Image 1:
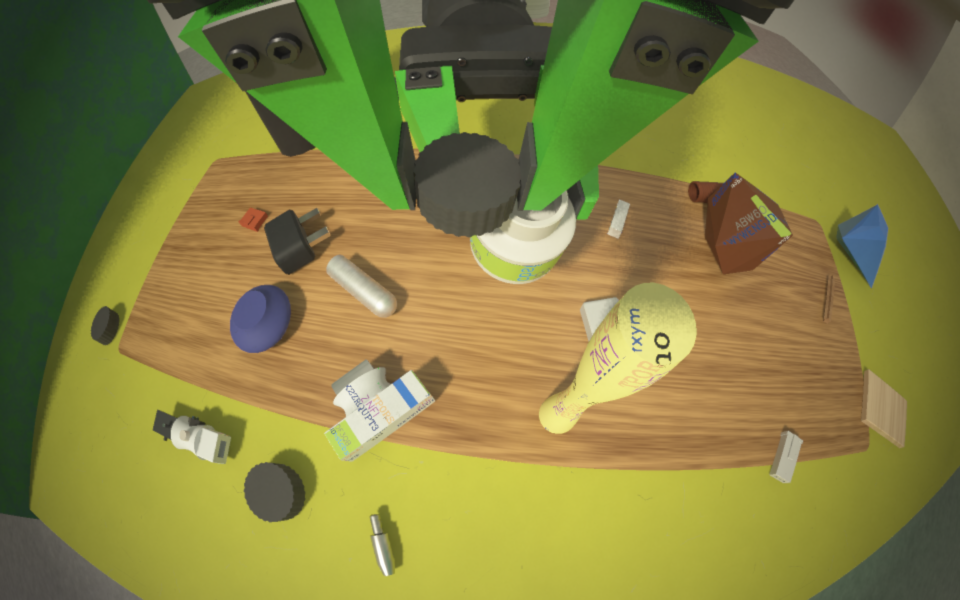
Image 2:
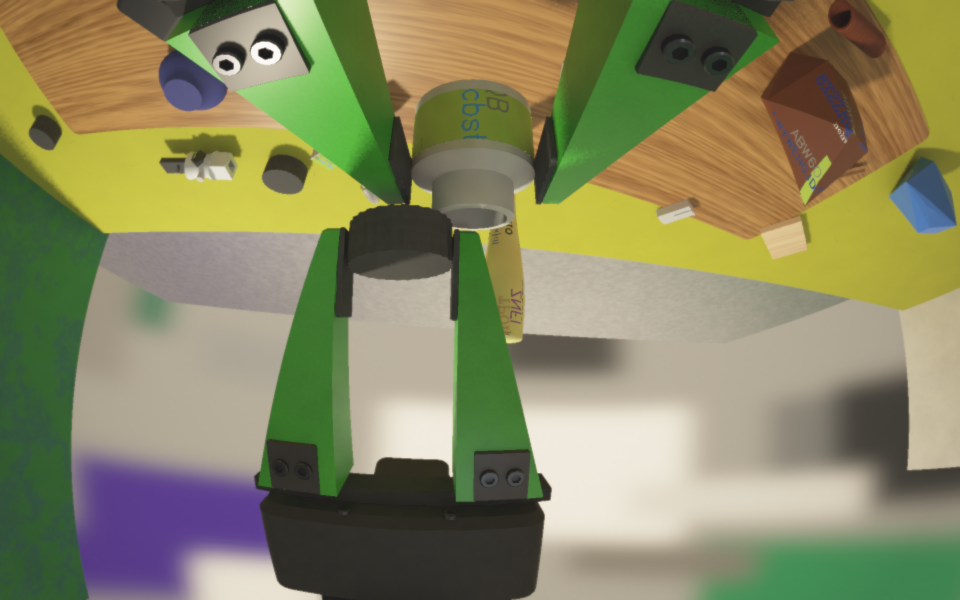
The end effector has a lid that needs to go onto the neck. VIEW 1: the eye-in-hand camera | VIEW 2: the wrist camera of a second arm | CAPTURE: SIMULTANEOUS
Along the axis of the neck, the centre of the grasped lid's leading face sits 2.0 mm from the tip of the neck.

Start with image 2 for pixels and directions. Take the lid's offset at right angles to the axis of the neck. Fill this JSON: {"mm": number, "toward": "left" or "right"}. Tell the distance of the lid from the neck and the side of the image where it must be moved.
{"mm": 23, "toward": "right"}
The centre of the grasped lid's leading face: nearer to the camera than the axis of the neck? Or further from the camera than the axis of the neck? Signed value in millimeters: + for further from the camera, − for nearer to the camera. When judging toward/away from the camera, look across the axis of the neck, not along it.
3
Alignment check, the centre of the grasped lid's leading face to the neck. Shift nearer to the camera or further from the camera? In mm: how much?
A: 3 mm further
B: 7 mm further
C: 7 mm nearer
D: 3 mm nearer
D
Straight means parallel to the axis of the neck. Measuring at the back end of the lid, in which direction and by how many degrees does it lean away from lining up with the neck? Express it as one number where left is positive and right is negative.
-2°
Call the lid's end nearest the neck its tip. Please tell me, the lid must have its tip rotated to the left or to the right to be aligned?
To the right.
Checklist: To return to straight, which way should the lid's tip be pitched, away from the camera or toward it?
The tip should be pitched 6° toward the camera.
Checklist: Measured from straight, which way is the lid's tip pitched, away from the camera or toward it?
The tip is pitched 6° away from the camera.
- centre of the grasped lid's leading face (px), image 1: (465, 195)
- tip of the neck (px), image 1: (531, 193)
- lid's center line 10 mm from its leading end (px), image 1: (467, 176)
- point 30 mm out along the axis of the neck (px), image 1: (550, 140)
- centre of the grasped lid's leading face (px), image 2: (400, 226)
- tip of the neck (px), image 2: (473, 219)
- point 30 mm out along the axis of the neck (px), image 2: (473, 312)
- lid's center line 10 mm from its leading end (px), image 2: (400, 255)
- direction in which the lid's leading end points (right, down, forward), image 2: [-0.05, -0.98, 0.18]
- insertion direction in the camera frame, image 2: [0.00, -1.00, 0.09]
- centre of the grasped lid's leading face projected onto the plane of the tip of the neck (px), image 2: (401, 220)
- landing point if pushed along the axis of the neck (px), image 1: (465, 198)
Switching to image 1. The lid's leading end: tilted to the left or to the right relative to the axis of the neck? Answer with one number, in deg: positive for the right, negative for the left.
-1
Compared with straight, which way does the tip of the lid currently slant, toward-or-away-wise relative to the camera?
Toward the camera
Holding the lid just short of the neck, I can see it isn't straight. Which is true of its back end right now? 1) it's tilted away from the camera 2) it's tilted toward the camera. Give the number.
1
